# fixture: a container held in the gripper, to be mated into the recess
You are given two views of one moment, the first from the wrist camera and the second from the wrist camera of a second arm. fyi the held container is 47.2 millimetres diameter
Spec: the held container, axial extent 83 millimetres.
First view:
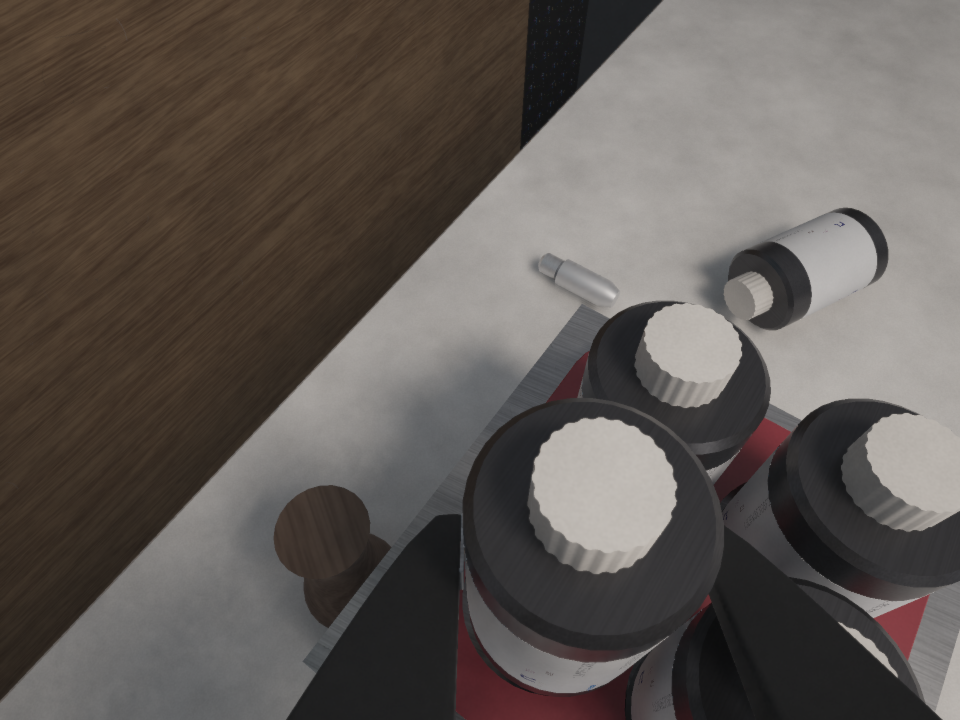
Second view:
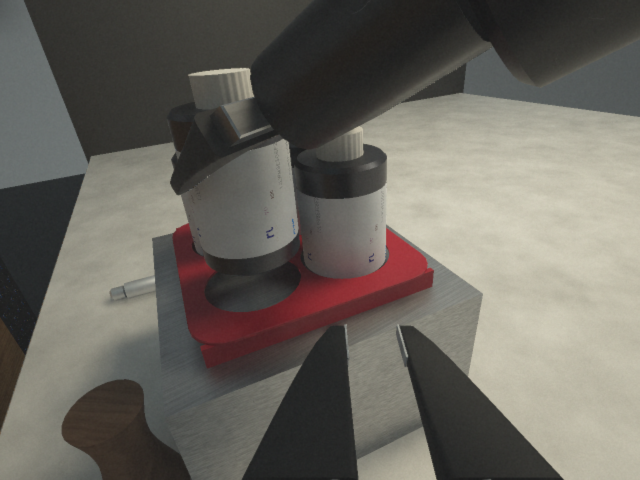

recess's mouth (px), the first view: [548, 599]
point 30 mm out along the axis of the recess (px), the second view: [243, 230]
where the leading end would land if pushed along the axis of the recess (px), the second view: [259, 282]
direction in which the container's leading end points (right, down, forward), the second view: [0.07, 0.87, 0.49]
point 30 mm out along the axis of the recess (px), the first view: [559, 572]
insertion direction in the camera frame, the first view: [0.00, 0.54, 0.84]
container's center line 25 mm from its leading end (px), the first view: [565, 575]
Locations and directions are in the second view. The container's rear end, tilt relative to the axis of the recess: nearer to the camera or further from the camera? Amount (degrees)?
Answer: 0 deg
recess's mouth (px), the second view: [253, 280]
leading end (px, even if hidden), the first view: [555, 599]
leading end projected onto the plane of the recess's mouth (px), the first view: [549, 615]
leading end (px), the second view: [253, 251]
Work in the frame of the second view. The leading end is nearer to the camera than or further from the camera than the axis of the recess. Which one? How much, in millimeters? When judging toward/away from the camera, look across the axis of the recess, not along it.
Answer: 3.3 mm nearer
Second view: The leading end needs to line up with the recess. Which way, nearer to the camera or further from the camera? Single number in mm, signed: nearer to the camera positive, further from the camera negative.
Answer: -3.3
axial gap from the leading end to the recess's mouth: 19.2 mm
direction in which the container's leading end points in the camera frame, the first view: [0.00, 0.54, 0.84]
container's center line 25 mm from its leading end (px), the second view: [245, 205]
